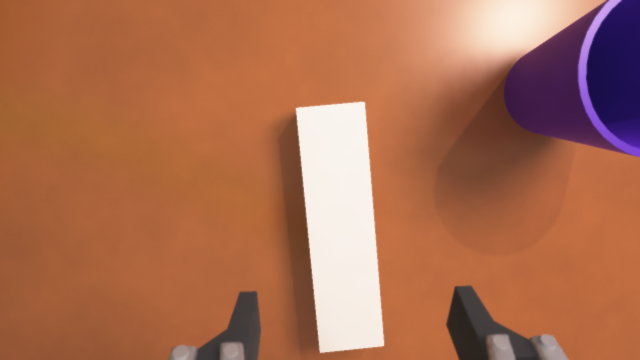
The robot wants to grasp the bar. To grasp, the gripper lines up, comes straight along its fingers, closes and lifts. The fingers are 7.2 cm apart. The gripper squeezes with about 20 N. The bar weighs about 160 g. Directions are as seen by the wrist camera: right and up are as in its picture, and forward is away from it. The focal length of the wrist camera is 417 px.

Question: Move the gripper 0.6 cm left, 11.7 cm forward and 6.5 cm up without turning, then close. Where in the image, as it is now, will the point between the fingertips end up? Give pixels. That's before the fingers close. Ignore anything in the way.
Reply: [330, 155]

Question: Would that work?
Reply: Yes
